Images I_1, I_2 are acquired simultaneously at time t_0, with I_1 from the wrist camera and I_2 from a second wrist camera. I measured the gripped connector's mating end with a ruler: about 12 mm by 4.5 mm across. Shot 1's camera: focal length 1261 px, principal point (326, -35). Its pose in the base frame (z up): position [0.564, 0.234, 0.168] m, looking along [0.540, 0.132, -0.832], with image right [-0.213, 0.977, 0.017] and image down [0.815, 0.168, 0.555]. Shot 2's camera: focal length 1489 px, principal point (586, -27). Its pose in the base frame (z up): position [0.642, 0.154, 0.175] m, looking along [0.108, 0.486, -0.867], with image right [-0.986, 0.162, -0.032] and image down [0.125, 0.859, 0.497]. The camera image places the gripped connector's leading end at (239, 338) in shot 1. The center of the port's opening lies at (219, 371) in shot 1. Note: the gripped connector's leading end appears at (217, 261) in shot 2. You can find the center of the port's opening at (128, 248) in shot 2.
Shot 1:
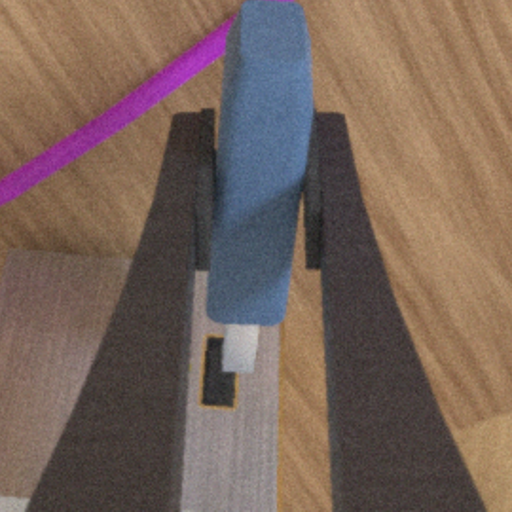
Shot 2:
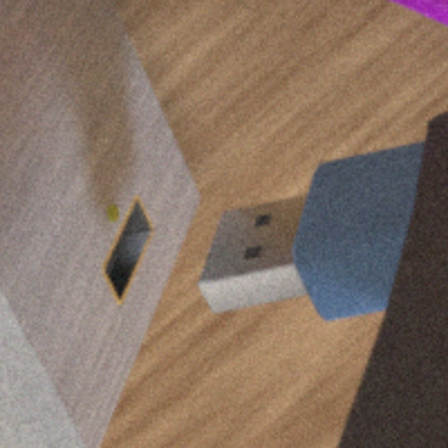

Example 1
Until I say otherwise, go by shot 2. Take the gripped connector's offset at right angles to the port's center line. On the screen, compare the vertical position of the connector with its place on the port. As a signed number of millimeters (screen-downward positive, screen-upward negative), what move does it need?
-3 mm
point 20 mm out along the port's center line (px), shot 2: (299, 221)
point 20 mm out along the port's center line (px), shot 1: (235, 276)
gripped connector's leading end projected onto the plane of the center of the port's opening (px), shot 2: (127, 275)
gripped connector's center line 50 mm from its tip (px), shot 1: (270, 54)
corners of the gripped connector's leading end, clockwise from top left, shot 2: (221, 210), (237, 240), (212, 315), (195, 284)
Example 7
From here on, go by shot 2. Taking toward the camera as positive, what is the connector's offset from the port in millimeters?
1 mm
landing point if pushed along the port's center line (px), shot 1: (231, 386)
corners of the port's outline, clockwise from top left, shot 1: (206, 336), (237, 339), (234, 408), (200, 405)
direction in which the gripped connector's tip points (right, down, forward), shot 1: [-0.11, 0.83, 0.55]
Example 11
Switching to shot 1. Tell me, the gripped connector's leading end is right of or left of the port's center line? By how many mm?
right, 2 mm
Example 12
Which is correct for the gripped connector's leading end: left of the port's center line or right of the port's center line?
right
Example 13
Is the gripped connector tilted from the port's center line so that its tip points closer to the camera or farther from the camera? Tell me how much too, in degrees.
0°
